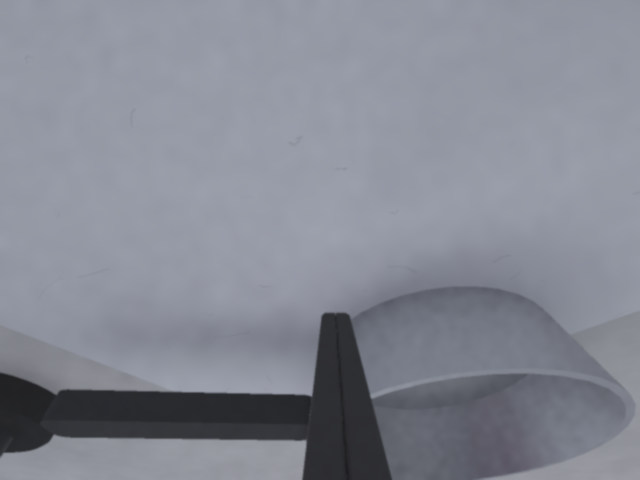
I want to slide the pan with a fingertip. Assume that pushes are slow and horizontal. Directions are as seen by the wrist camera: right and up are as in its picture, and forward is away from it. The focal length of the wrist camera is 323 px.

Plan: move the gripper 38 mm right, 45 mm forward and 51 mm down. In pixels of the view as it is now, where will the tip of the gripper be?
(412, 408)

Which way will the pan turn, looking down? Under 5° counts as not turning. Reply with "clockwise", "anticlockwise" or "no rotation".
no rotation

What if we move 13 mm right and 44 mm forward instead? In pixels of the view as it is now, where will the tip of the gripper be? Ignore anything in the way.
(358, 297)

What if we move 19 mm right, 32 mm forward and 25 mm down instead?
(377, 362)
